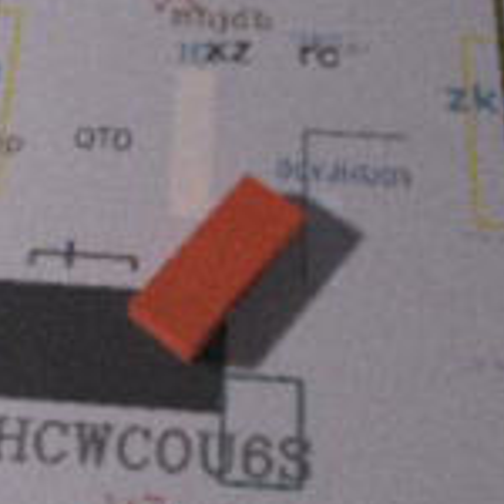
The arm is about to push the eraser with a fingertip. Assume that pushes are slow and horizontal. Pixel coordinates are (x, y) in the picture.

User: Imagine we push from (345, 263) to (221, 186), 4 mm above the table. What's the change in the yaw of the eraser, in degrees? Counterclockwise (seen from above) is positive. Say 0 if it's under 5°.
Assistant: 54

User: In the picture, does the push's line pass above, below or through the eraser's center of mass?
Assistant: Above it

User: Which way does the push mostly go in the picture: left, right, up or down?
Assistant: left
